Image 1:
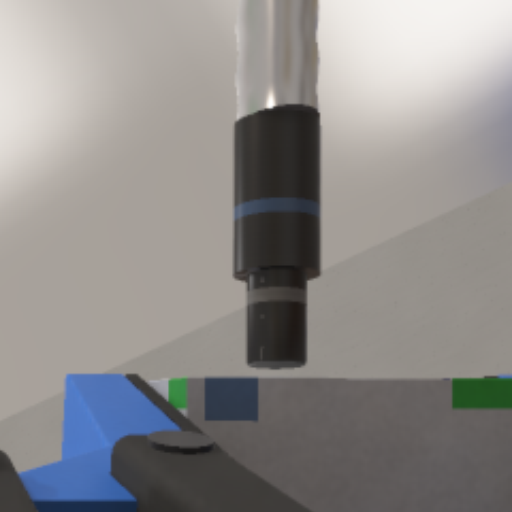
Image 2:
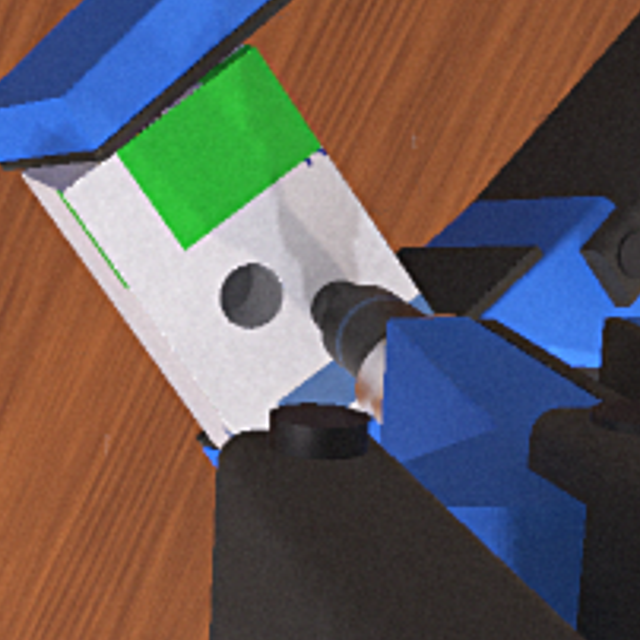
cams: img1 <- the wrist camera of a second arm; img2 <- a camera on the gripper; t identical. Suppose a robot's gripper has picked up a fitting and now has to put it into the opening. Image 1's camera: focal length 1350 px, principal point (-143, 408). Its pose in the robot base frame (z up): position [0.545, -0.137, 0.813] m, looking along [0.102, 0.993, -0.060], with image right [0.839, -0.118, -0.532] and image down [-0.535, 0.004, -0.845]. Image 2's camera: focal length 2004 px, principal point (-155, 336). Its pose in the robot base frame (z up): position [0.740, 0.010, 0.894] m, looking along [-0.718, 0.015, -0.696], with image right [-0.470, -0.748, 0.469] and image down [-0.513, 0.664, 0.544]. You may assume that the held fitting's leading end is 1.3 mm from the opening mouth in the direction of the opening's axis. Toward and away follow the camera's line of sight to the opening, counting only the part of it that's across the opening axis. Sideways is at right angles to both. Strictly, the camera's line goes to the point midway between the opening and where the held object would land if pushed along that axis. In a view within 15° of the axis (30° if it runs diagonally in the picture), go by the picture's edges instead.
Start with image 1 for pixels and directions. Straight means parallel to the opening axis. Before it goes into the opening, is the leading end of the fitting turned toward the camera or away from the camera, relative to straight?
toward

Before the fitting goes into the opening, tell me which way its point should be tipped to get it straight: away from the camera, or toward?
Away

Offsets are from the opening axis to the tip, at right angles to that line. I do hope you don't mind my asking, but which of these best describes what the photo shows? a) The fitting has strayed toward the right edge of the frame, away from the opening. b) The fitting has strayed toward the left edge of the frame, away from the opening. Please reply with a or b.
b

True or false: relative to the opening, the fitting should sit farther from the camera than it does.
True

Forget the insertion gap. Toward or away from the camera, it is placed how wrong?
Too much toward the camera
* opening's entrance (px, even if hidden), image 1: (312, 381)
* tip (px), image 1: (276, 365)
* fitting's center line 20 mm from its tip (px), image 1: (276, 149)
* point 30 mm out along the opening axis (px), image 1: (313, 63)
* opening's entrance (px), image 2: (251, 295)
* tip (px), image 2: (338, 308)
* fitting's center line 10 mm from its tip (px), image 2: (370, 332)
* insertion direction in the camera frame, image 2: [-0.14, -0.18, 0.97]
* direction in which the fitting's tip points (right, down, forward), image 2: [-0.03, -0.22, 0.98]
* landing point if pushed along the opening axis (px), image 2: (333, 305)
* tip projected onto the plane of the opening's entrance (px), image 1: (276, 379)

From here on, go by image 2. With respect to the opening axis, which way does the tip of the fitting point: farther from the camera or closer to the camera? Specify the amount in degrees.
5 degrees farther
